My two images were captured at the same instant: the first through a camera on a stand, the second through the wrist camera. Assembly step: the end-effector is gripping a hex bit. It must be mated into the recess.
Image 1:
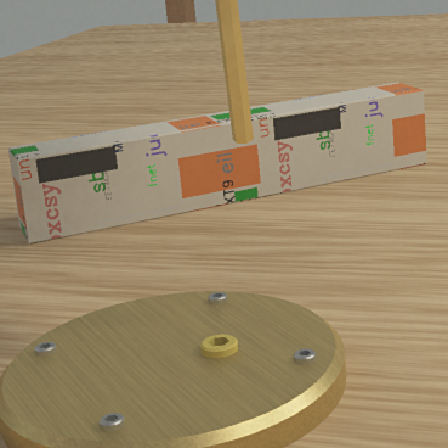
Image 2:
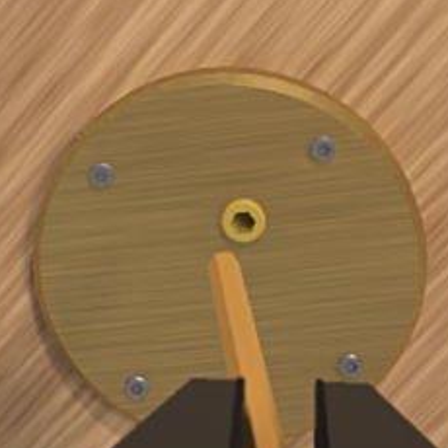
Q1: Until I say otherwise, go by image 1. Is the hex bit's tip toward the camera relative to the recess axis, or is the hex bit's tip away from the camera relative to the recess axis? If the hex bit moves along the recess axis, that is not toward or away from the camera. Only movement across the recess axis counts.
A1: Away

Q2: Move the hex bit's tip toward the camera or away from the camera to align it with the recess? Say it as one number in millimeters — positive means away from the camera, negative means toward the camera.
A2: -4.1

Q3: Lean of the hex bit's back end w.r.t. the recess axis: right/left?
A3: Left

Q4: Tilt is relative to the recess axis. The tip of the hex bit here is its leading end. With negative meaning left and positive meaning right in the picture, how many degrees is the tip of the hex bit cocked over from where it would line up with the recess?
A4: 1.7°

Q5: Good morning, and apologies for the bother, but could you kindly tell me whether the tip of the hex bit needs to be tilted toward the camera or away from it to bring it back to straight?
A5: Toward

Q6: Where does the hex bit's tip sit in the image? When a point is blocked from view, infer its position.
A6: [243, 140]

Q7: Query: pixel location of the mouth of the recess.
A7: [218, 341]

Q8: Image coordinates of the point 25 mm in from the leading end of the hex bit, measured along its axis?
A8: [229, 28]

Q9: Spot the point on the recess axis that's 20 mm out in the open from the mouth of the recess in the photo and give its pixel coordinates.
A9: [209, 254]

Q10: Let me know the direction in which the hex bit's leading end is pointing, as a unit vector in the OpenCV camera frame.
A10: [0.09, 0.90, 0.42]

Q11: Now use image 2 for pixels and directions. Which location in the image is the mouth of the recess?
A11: [243, 222]

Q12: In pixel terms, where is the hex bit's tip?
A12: [223, 264]

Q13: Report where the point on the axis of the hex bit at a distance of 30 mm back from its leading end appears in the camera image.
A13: [250, 389]

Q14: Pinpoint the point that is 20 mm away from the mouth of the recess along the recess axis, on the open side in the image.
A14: [238, 266]

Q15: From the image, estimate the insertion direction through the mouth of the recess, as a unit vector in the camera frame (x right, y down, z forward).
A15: [0.04, -0.19, 0.98]

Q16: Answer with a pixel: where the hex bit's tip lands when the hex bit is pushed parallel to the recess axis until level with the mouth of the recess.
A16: [237, 169]

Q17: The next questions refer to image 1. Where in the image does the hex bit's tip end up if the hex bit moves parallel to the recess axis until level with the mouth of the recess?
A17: [261, 328]

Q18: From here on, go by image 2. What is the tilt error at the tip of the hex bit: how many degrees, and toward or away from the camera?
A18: 3.6° toward the camera
